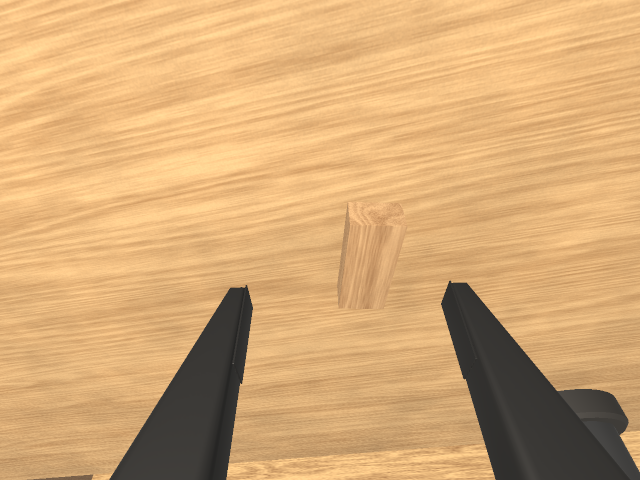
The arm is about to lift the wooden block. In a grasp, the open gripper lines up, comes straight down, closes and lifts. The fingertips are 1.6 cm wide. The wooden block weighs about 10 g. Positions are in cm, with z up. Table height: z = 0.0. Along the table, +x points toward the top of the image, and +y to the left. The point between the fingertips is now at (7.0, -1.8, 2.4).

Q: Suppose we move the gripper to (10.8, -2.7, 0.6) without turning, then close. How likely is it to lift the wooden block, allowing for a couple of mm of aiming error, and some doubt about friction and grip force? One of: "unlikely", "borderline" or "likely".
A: borderline
